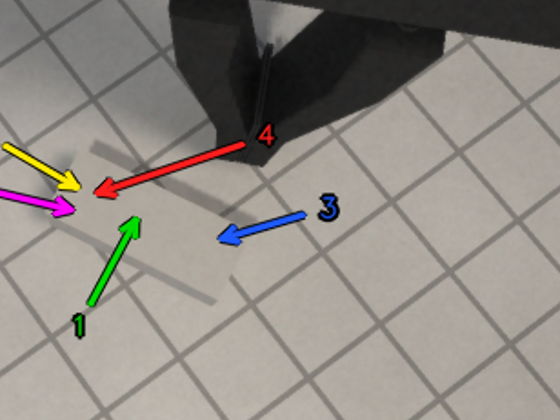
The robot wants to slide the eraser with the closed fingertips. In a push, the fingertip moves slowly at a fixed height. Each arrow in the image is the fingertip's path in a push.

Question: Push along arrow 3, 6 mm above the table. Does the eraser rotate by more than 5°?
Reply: Yes
